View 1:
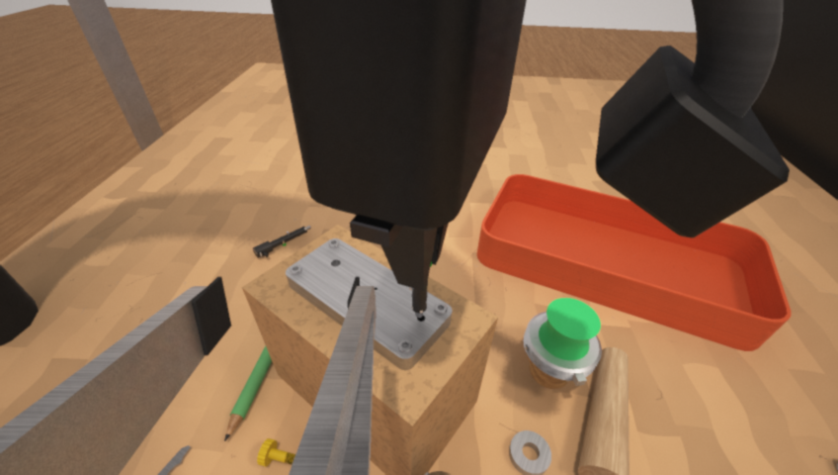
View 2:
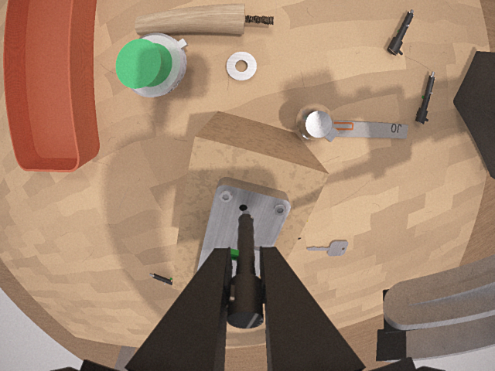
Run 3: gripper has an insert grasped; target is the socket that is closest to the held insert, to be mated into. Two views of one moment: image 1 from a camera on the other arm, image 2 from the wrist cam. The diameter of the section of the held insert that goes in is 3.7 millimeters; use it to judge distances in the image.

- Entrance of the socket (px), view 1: (421, 318)
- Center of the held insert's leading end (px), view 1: (419, 314)
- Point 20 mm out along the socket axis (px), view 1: (422, 290)
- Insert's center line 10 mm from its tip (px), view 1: (419, 301)
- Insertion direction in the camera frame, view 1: [-0.02, 0.75, 0.66]
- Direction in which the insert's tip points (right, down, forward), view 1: [-0.01, 0.75, 0.66]
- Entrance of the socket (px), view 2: (243, 207)
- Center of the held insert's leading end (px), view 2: (245, 213)
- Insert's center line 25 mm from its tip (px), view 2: (245, 247)
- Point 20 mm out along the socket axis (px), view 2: (242, 232)
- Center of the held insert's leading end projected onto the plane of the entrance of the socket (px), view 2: (246, 208)
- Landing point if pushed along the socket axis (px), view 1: (418, 319)

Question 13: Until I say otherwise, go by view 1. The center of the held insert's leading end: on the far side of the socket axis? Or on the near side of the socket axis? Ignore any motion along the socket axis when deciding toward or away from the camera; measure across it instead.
Near side

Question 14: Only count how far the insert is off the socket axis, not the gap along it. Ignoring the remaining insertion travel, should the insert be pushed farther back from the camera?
Yes.

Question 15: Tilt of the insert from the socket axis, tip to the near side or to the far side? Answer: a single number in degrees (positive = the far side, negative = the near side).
0

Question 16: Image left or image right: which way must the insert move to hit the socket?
Image right
